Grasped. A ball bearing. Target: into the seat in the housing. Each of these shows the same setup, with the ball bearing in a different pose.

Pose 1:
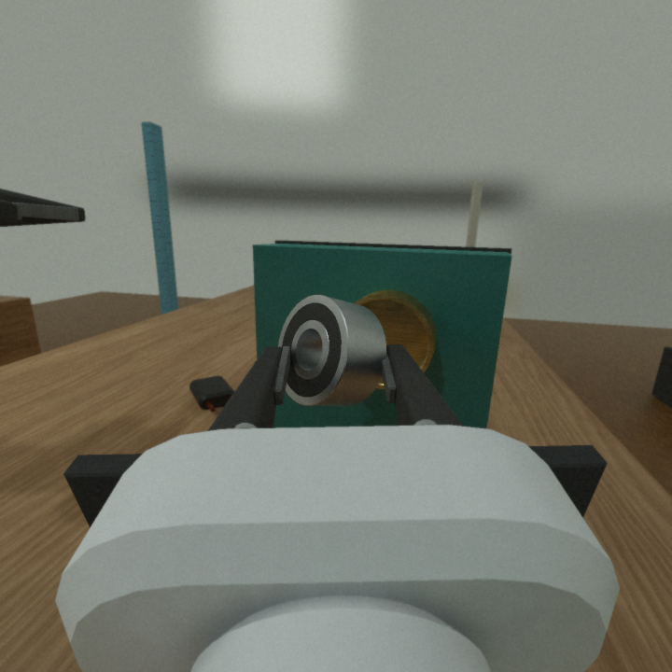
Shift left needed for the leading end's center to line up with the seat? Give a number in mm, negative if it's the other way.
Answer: -6.8

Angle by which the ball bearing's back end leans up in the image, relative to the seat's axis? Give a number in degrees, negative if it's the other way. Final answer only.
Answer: 18

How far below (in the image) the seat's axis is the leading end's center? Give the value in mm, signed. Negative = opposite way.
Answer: -3.1

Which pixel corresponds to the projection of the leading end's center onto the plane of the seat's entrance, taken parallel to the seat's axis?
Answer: [367, 335]

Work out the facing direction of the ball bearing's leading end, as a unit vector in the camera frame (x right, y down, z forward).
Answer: [0.73, 0.13, 0.67]

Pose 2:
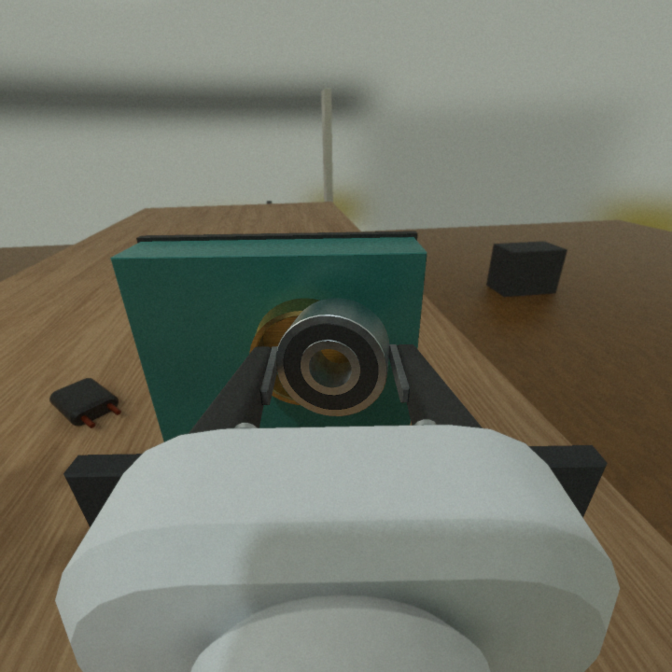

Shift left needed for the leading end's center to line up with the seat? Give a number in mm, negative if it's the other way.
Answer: 12.9

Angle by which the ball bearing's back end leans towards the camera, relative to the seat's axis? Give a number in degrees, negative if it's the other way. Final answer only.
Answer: 4

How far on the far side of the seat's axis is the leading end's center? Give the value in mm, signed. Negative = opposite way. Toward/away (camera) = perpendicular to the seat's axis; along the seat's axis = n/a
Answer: -9.4

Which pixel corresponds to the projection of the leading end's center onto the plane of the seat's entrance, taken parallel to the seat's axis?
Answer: [338, 341]

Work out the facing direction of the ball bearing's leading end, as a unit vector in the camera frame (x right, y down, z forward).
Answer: [0.17, -0.38, 0.91]

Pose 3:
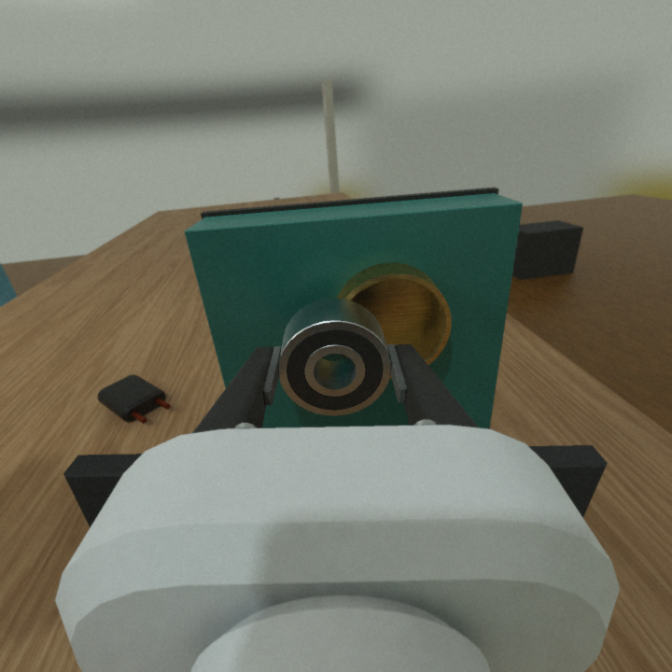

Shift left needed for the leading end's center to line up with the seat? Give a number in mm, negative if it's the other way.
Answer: -22.4

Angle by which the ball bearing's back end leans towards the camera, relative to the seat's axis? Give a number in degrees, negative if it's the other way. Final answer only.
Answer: -1

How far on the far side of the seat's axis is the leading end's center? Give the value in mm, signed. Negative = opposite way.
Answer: 2.1

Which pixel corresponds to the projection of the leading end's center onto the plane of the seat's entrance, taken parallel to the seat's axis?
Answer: [333, 344]

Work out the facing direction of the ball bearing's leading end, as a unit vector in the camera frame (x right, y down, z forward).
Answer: [-0.03, -0.47, 0.88]

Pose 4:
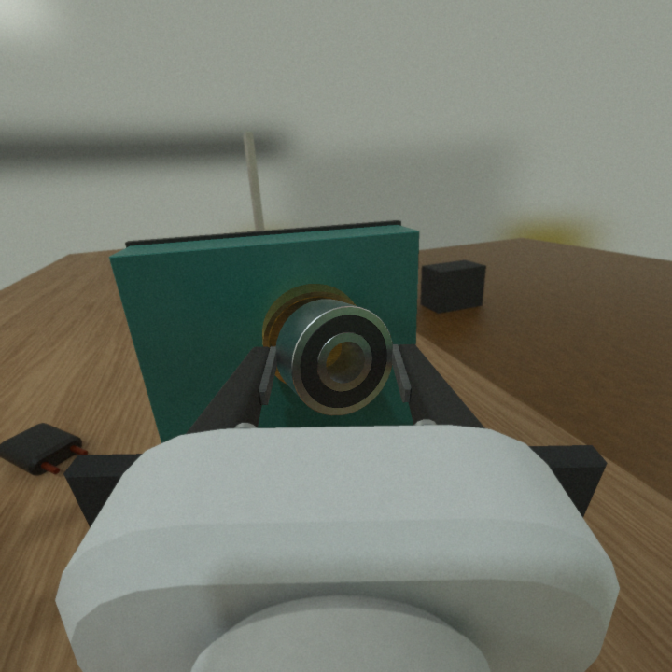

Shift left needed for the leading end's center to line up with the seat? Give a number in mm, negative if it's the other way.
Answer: 1.6

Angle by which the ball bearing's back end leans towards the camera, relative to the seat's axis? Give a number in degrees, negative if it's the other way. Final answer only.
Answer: 3

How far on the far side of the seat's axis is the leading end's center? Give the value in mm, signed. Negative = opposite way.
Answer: -1.8

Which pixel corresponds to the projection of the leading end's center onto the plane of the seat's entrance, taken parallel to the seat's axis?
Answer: [319, 338]

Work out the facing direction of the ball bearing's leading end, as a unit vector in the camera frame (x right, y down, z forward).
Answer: [-0.42, -0.21, 0.88]

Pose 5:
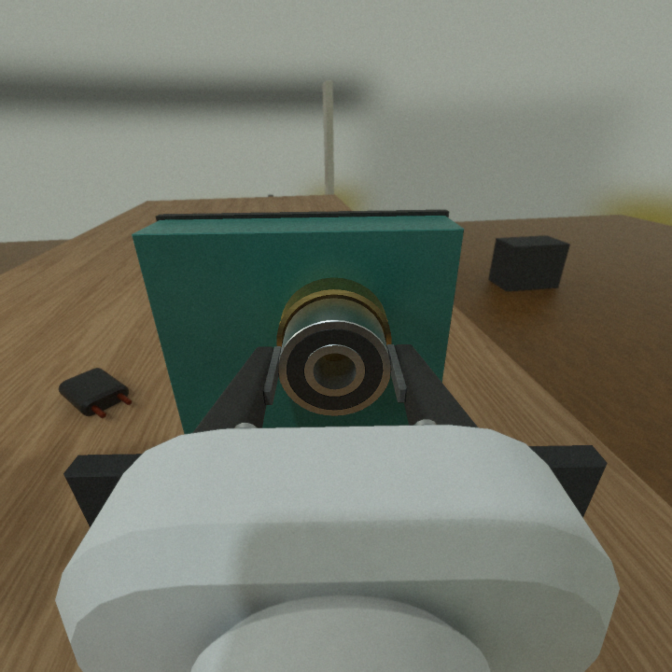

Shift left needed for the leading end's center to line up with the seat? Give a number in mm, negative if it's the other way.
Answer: 0.0

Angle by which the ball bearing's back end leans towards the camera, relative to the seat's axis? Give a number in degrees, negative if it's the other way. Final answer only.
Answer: 0

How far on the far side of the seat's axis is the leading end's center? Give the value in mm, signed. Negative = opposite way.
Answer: 0.0

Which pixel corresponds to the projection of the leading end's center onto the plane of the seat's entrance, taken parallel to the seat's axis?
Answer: [334, 343]

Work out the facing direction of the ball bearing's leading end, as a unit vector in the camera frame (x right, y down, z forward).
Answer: [-0.01, -0.47, 0.88]

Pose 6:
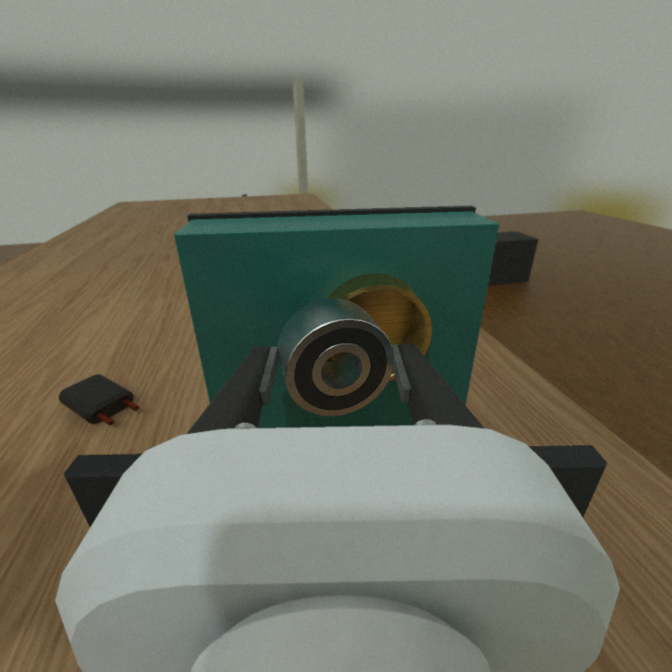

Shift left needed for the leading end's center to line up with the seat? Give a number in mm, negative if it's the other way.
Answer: -18.6

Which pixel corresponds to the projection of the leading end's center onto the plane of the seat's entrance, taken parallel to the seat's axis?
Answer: [327, 340]

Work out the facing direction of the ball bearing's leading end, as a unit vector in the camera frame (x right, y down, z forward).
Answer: [-0.27, -0.44, 0.85]

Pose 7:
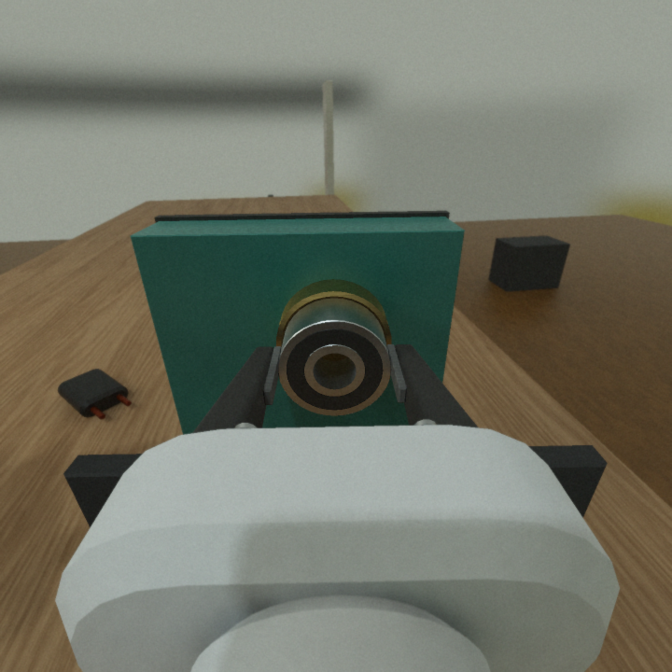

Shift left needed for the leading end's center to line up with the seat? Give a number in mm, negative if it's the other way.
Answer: 0.1

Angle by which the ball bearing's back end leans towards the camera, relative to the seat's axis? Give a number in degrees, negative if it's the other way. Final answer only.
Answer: 0

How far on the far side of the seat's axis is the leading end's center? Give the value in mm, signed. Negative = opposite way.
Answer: -0.3

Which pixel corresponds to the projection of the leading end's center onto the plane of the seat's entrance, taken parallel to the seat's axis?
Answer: [334, 344]

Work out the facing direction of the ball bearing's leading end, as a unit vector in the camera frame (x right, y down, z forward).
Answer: [-0.01, -0.47, 0.88]
